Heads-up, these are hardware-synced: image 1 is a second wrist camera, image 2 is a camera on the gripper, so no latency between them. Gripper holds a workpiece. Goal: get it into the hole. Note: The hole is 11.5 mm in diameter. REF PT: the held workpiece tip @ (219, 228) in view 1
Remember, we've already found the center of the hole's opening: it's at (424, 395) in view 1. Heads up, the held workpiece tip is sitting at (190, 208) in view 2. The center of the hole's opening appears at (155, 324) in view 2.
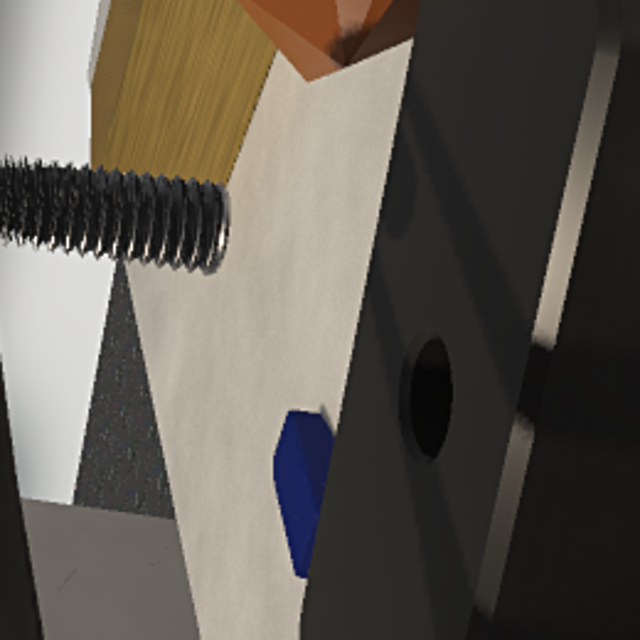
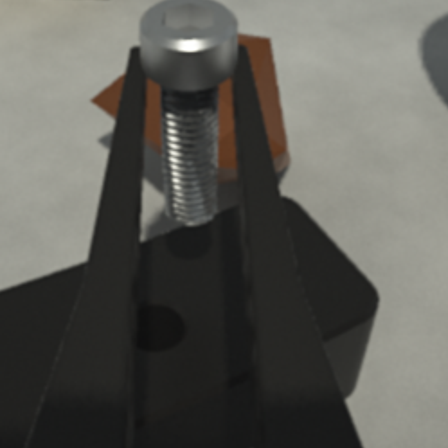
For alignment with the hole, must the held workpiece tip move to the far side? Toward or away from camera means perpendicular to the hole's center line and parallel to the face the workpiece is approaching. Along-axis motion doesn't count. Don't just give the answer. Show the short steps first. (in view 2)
View 2: tip at (190, 208), hole at (155, 324)
View 1: tip at (219, 228), hole at (424, 395)
Let g be the gap along the axis, d the offset away from view 2's camera, and s the offset to the right in view 2
s ≈ 7.6 mm
In view 2 it looks 21.5 mm out along the axis: 0.59 g + 0.81 d - 0.03 s = 21.5
In view 1 it looks 20.3 mm out along the axis: 0.93 g + 0.26 d - 0.27 s = 20.3
Solving: g = 20.8 mm, d = 11.7 mm
Answer: no
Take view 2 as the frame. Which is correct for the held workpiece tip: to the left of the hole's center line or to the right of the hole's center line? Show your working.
Tip at (190, 208), hole at (155, 324)
Gap along the axis ≈ 20.8 mm
Pushed straight in, it lands at (191, 278)
Its miss has a component of 38.2 px right
Scale that way ≈ 5.01 px/mm
Offset = 38.2 / 5.01 = 7.6 mm
Answer: right
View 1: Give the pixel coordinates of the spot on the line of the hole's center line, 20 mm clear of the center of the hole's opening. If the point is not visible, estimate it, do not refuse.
(221, 367)
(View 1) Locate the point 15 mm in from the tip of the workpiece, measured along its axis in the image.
(74, 208)
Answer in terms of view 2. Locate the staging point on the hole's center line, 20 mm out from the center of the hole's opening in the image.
(150, 259)
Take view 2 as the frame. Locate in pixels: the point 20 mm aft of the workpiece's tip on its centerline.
(189, 126)
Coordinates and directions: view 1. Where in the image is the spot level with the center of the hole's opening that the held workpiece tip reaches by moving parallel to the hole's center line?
(420, 256)
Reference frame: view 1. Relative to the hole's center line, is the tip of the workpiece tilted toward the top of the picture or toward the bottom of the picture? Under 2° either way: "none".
none
